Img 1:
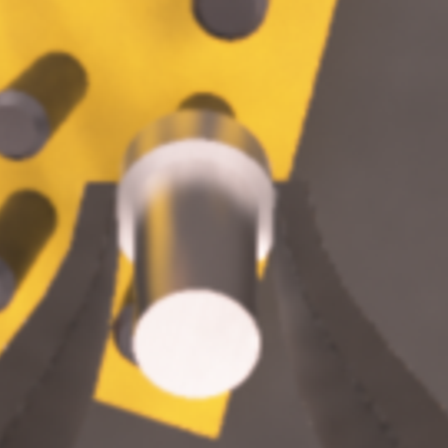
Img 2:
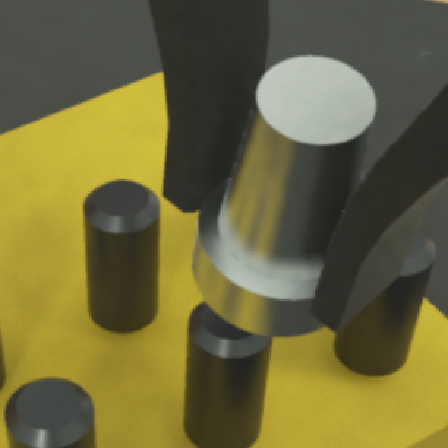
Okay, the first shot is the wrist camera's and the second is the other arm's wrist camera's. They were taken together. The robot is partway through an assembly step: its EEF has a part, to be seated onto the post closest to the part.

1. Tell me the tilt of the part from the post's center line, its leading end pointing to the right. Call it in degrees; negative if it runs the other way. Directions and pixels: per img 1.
-10

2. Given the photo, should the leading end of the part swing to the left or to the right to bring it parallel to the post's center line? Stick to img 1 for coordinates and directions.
right

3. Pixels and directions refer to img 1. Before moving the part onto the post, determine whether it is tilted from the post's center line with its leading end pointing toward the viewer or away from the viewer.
toward

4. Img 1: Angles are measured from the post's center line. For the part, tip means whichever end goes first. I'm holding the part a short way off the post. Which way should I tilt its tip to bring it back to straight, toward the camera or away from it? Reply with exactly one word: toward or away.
away

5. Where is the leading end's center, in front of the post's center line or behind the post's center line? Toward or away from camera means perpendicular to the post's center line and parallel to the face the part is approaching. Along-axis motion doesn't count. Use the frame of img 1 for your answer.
in front

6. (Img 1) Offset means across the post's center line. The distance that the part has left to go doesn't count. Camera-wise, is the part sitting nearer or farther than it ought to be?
nearer
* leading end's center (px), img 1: (195,179)
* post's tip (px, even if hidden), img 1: (184,181)
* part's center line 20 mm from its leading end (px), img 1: (195,252)
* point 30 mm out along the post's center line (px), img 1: (151,272)
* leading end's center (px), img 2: (274,267)
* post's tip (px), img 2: (231,316)
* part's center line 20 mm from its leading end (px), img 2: (294,187)
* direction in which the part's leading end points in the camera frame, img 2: [0.01, 0.53, 0.85]
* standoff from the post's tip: 1.00 cm
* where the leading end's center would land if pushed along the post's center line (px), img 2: (269,310)
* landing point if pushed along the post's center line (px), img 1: (203,154)

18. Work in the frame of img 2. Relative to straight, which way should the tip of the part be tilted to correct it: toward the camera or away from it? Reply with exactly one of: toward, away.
toward

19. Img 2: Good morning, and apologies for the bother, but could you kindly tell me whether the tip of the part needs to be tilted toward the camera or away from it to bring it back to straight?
Toward

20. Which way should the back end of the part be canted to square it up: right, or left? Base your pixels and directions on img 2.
It should be canted left.

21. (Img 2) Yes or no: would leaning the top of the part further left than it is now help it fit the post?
yes
